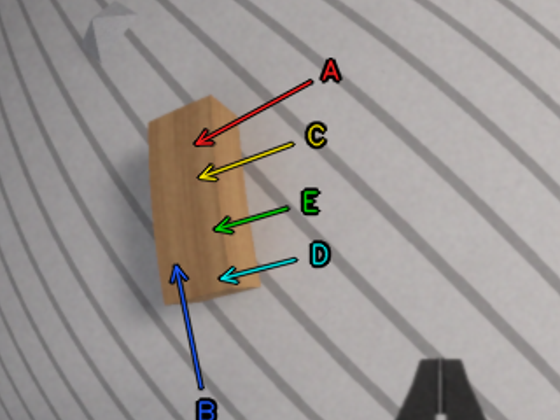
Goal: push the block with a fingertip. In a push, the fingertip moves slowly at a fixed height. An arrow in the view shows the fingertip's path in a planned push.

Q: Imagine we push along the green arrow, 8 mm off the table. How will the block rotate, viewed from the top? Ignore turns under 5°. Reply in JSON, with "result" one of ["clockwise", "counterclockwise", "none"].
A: {"result": "clockwise"}

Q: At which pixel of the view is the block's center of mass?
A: (199, 202)

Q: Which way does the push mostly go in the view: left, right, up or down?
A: left
